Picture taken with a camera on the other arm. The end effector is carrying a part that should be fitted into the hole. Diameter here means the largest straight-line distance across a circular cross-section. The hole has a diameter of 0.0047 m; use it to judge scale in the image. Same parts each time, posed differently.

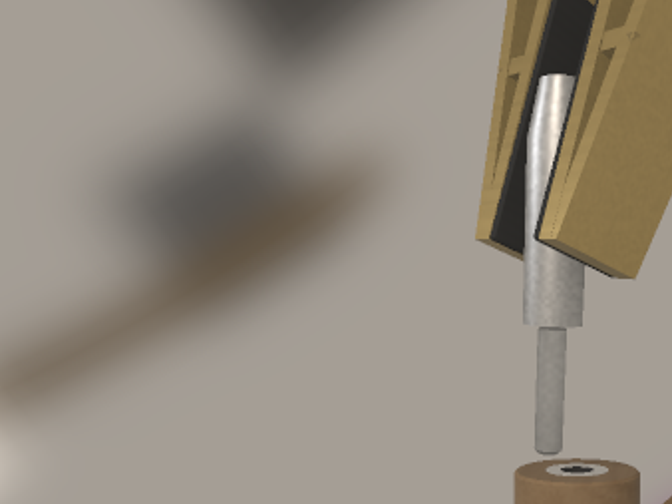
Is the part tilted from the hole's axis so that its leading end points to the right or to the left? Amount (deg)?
left, 2°

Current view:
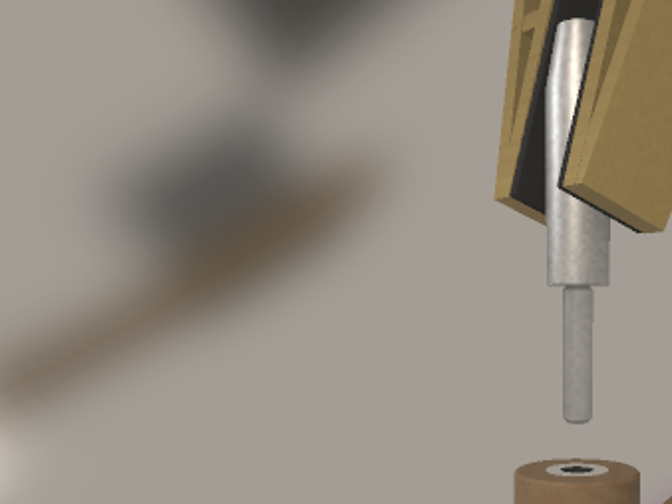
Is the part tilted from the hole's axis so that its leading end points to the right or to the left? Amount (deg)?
0°

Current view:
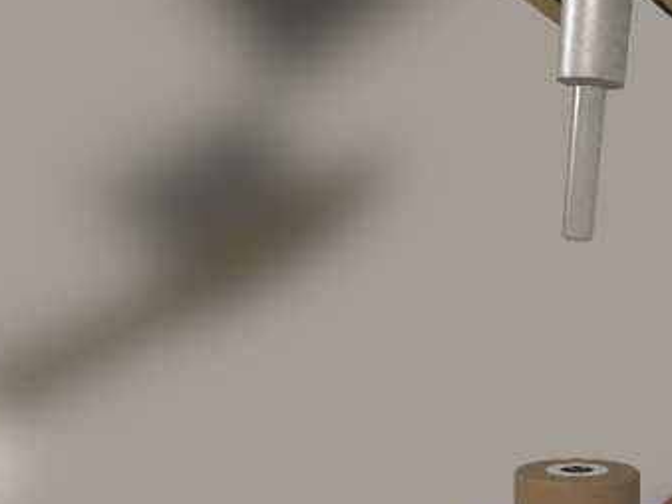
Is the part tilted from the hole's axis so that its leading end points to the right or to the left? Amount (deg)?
left, 5°

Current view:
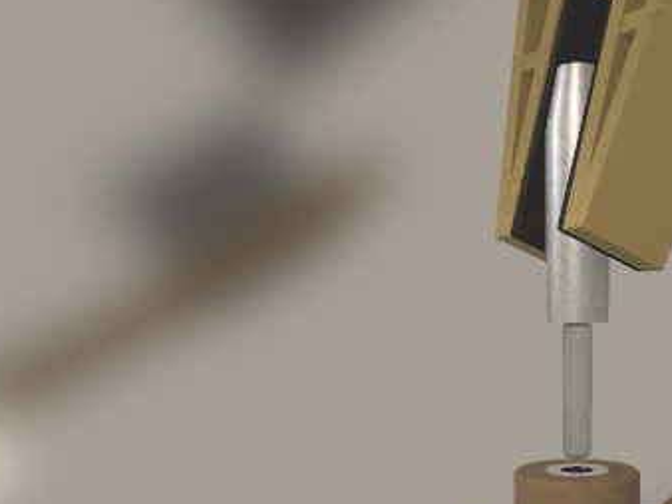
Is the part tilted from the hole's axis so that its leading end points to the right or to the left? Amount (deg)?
0°

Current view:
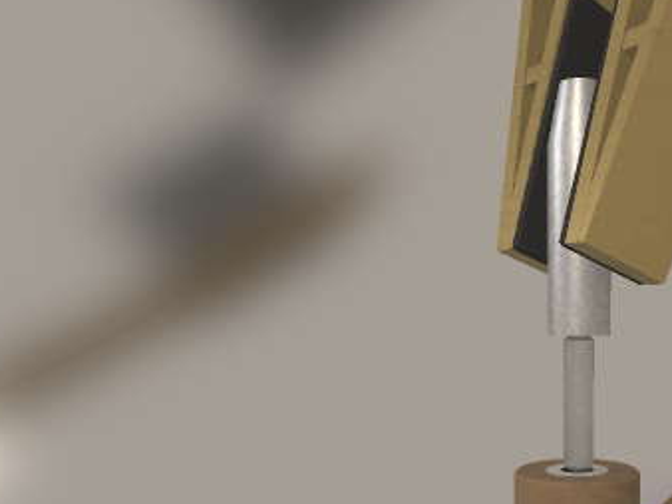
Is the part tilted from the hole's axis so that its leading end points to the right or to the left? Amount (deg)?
0°

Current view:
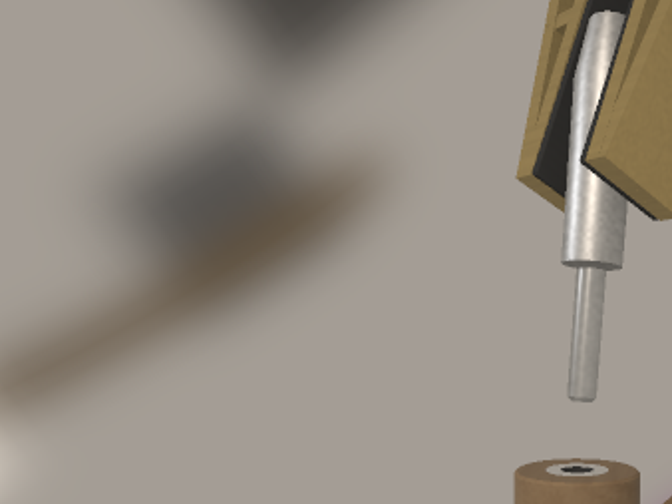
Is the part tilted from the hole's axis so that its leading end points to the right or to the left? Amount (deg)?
left, 4°

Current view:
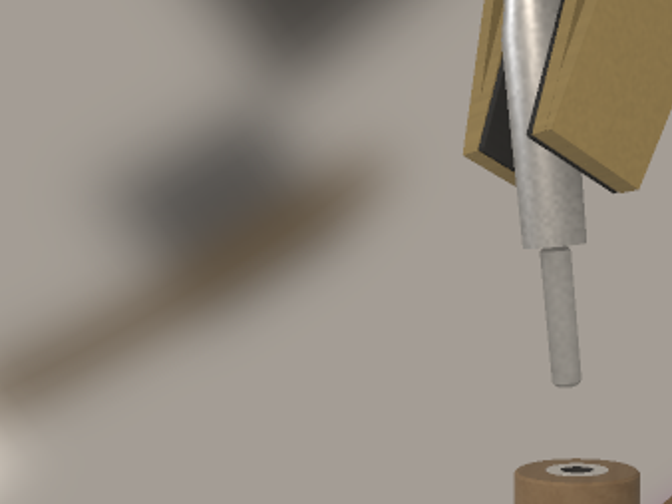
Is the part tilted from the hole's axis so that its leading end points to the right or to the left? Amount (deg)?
right, 5°

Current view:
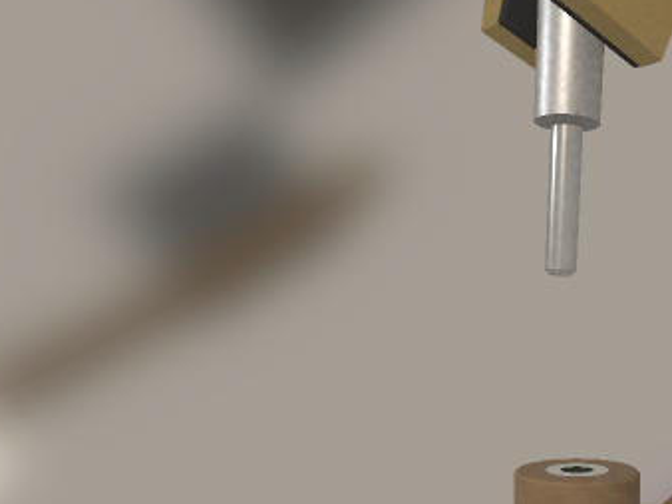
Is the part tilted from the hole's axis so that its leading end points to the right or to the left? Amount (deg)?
left, 3°
